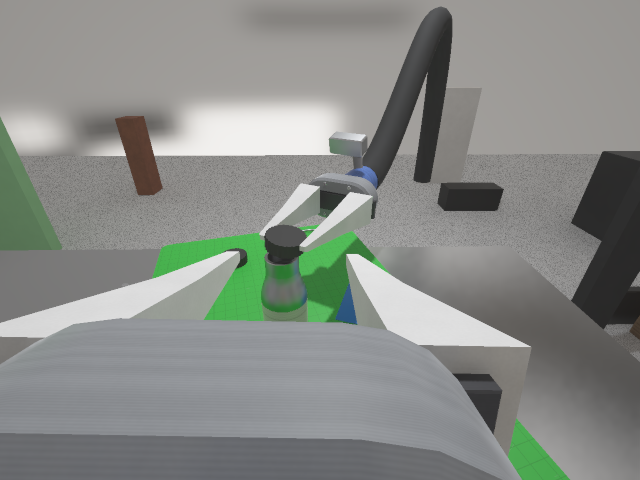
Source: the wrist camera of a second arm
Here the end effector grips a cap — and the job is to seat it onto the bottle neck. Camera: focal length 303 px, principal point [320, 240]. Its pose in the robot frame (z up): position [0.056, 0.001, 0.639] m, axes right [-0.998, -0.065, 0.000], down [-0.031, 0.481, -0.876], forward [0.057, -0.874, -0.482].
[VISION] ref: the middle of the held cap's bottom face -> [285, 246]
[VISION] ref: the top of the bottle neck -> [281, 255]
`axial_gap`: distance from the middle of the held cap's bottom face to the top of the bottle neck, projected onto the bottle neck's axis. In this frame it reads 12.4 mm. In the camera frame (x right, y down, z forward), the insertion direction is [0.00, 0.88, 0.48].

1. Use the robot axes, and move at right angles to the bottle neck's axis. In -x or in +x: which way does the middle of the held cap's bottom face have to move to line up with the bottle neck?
+x
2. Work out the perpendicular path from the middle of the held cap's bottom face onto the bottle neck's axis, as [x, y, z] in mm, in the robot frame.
[4.9, -2.3, 0.0]
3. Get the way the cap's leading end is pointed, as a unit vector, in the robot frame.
[0.15, -0.05, -0.99]
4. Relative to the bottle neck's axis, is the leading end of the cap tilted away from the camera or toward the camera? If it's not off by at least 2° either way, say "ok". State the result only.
Away
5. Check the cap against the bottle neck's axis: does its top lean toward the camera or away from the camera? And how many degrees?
Toward, 5°
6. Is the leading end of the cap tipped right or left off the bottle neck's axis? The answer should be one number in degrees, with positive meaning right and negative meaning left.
-8
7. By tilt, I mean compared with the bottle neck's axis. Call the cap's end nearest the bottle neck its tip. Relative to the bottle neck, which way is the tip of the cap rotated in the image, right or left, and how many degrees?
Left, 8 degrees
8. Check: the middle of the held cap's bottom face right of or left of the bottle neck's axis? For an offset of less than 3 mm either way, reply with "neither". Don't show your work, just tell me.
Right
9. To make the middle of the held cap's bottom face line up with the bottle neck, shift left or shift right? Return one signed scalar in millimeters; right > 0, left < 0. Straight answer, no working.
-4.4
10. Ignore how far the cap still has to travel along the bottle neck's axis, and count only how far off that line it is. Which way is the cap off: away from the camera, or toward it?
toward
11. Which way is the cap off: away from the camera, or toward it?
toward
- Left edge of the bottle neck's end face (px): [264, 256]
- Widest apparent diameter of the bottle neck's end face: 33 px
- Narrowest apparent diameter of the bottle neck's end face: 17 px
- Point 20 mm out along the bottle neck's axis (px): [280, 238]
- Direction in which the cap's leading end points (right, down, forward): [-0.14, 0.84, 0.53]
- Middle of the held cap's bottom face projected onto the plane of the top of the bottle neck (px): [285, 256]
